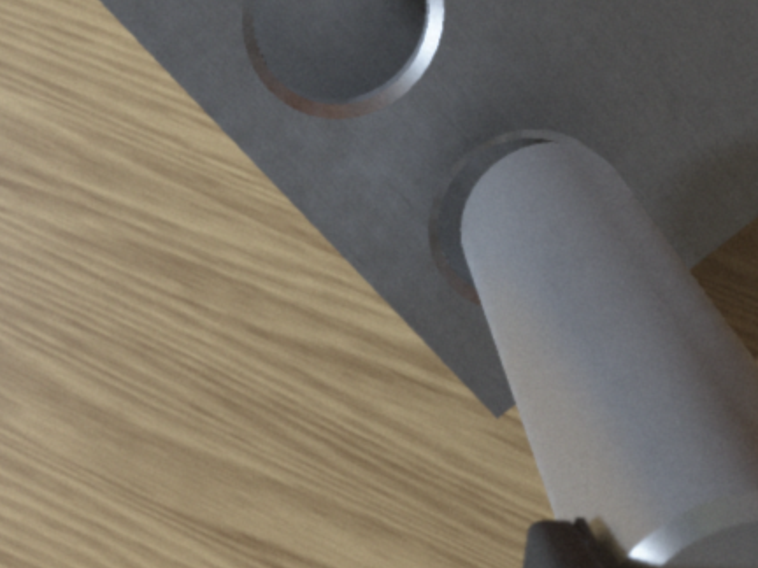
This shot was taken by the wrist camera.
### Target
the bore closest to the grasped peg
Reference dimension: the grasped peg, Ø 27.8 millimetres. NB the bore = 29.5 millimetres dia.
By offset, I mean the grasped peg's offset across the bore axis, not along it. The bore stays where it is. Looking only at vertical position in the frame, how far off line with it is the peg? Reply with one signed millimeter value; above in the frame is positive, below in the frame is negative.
+4.8 mm
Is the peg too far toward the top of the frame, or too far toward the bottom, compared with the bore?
Too far toward the top
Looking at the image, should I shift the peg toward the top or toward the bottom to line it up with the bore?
Shift it toward the bottom of the image.
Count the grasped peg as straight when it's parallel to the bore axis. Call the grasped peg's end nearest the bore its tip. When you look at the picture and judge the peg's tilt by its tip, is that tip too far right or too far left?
The tip is too far right.
